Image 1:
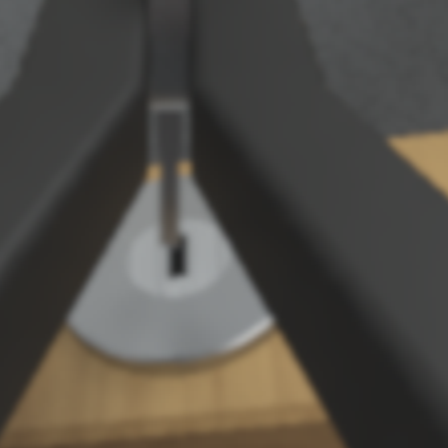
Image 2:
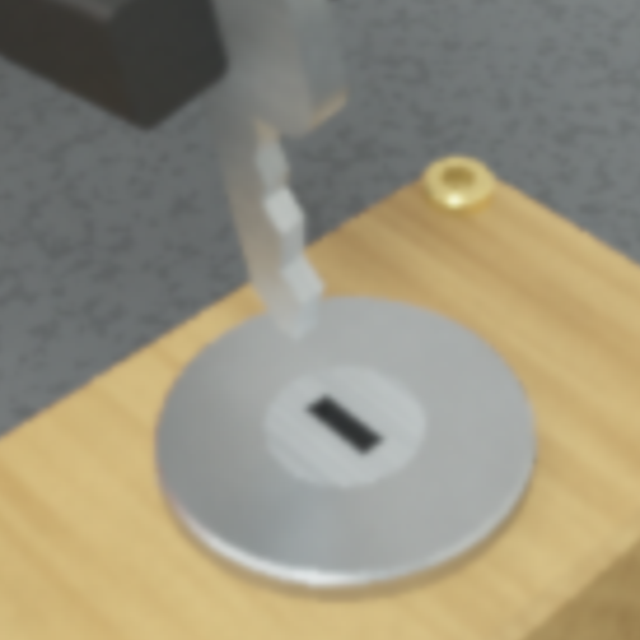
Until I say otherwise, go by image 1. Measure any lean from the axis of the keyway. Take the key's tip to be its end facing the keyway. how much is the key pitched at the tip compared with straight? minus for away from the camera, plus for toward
-4°

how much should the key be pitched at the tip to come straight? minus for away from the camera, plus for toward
+4°

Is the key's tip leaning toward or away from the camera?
It's leaning away from the camera.

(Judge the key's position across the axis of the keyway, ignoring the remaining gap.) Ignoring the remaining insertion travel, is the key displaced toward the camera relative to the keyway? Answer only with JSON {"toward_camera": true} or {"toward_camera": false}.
{"toward_camera": true}

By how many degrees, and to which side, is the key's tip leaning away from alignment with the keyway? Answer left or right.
8 degrees, left

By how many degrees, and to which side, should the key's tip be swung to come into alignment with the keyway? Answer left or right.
8 degrees, right

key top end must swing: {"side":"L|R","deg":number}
{"side":"L","deg":8}
